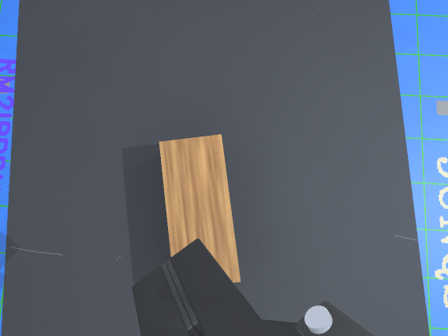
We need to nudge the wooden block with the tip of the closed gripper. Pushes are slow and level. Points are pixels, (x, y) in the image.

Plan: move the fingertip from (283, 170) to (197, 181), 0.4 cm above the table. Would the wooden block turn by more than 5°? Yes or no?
Yes
